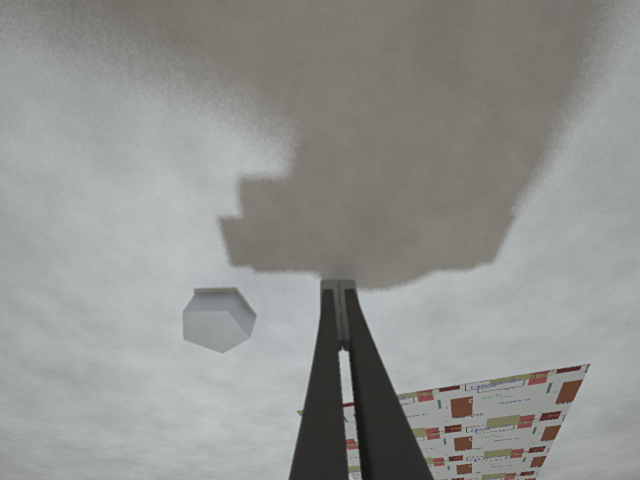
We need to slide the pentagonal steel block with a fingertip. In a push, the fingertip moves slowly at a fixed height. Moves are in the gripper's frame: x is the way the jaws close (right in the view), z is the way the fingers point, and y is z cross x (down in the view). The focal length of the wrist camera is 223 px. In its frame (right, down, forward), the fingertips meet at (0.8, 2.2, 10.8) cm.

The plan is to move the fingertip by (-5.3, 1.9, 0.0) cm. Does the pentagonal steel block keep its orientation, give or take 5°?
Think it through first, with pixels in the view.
The push goes from (337, 285) to (237, 313).
In the view, it goes mostly left.
The center of mass is at (218, 321). Projected to the push's height, it's at (220, 317).
The push's line passes through the center of mass.
Pushing left, through the center of mass, slides it with almost no turn.
Answer: Yes
